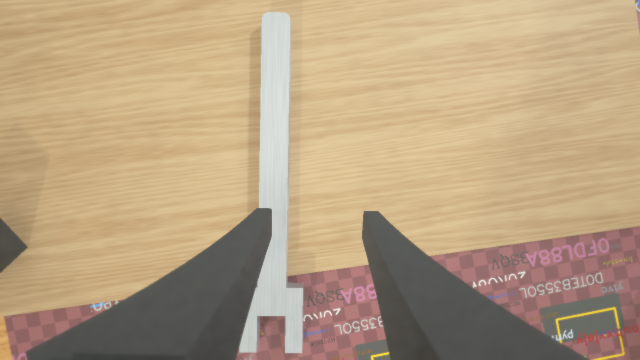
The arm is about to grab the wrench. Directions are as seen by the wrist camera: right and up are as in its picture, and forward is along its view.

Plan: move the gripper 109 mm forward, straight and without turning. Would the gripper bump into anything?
No.
